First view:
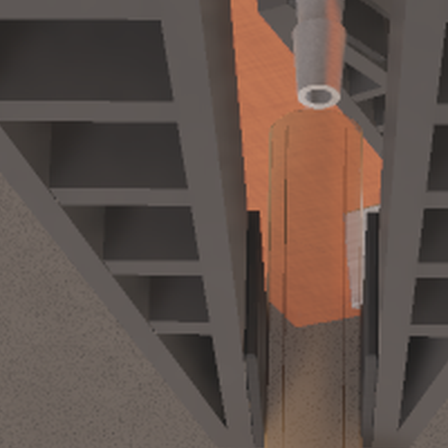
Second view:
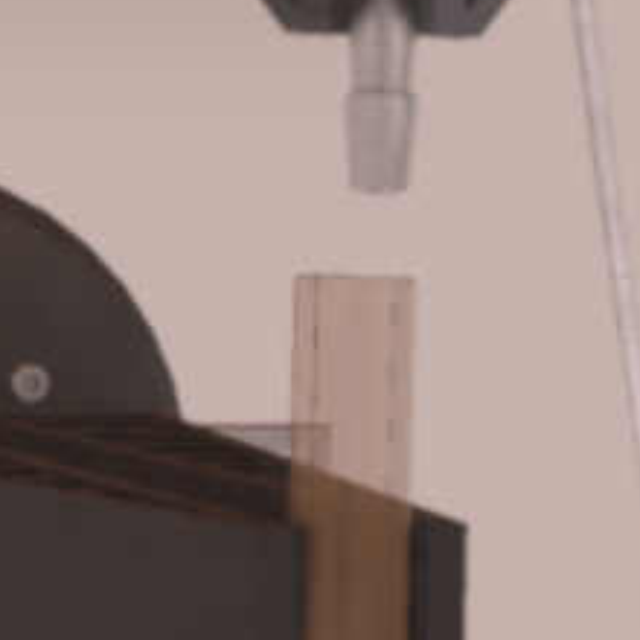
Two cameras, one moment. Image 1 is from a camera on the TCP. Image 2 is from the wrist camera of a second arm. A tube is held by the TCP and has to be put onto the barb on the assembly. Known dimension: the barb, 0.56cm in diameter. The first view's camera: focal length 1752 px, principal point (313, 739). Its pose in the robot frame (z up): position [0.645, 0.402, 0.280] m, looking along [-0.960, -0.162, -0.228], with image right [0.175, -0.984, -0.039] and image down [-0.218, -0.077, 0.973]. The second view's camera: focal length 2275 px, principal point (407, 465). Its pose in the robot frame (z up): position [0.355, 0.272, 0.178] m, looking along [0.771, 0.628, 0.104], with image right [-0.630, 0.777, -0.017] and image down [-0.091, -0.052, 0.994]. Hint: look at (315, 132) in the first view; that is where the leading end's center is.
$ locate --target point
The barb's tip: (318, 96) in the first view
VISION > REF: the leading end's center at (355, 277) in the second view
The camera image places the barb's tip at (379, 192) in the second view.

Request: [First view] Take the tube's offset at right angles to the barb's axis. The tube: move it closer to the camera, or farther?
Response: Farther
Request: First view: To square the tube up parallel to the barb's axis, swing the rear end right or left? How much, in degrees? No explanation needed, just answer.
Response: 0 deg
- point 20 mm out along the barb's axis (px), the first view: (316, 279)
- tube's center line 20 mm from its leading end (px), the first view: (314, 321)
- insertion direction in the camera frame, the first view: [0.01, -0.98, 0.20]
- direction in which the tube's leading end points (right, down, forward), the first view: [0.01, -0.98, 0.19]
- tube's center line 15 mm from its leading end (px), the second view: (350, 474)
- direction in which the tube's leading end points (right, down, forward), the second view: [0.03, -1.00, -0.05]
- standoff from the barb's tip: 6 mm
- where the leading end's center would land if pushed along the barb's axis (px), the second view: (357, 194)
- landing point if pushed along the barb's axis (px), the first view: (316, 74)
